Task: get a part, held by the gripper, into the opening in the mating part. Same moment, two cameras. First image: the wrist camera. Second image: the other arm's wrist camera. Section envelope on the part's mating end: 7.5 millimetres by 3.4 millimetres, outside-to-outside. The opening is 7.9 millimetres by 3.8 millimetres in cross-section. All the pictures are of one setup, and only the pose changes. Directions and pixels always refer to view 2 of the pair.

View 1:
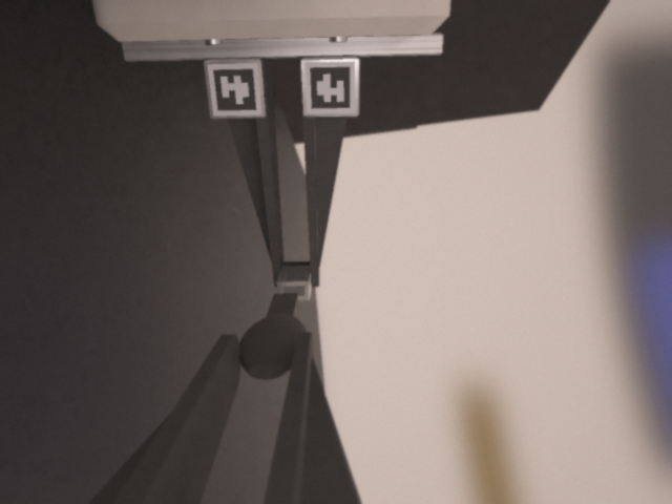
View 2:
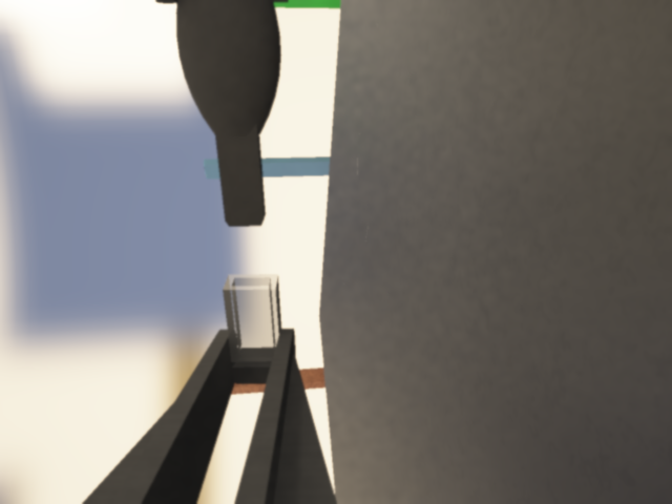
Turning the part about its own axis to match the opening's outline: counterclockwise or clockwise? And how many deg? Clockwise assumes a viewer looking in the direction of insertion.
0.8° clockwise

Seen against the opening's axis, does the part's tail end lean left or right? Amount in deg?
0.0°

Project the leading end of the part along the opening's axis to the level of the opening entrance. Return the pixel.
(252,289)

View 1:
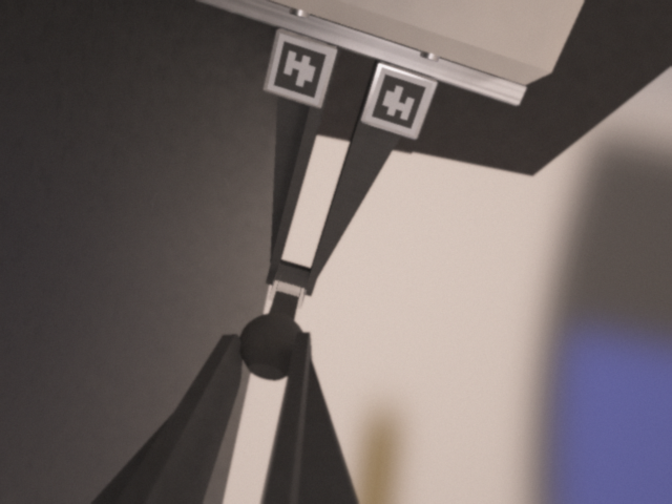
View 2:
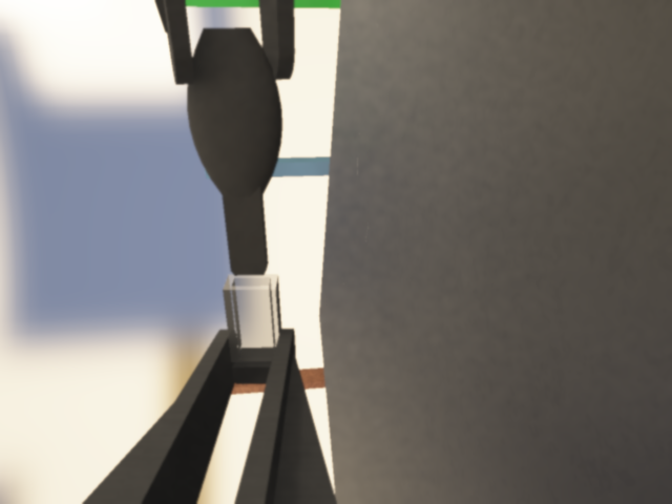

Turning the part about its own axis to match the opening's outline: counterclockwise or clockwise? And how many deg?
0.0°

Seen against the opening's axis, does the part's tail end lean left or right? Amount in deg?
0.0°

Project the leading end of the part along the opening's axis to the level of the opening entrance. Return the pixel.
(251,282)

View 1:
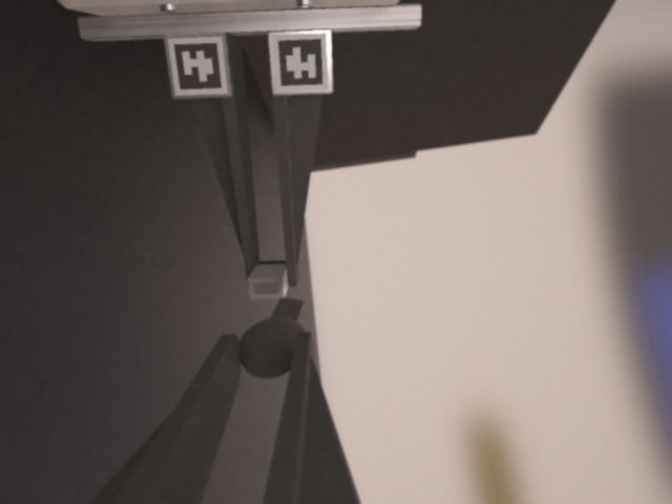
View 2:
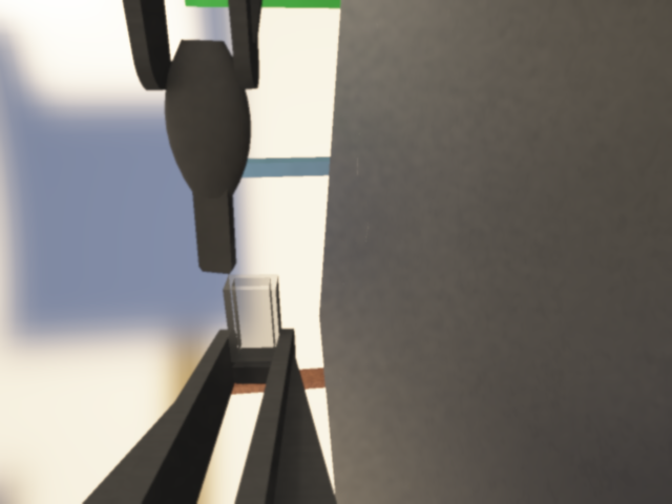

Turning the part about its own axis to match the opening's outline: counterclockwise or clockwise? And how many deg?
8.8° counterclockwise

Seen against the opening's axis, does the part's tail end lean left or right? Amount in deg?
2.8° right

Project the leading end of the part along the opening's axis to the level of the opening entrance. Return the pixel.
(218,271)

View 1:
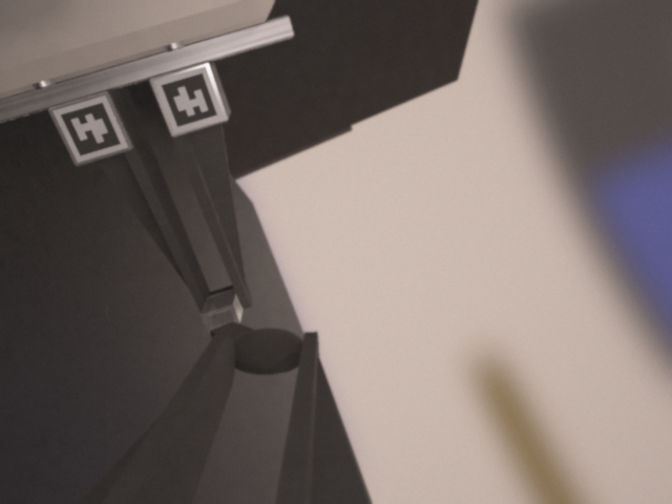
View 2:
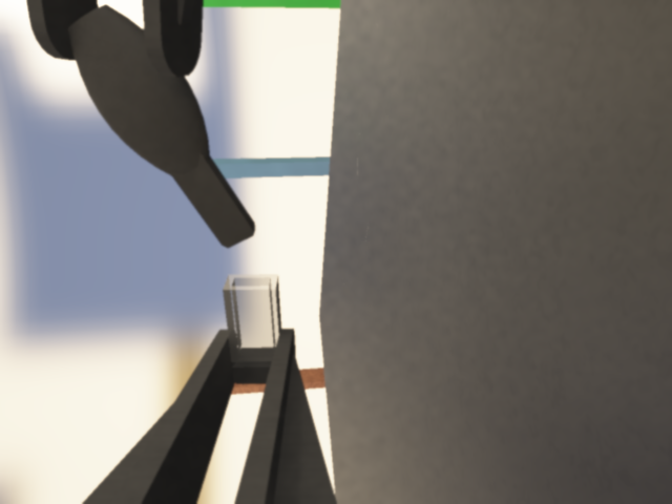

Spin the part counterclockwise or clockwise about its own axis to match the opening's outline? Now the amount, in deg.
2.0° counterclockwise

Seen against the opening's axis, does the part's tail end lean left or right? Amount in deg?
27.4° left

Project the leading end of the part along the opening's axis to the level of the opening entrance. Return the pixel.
(246,280)
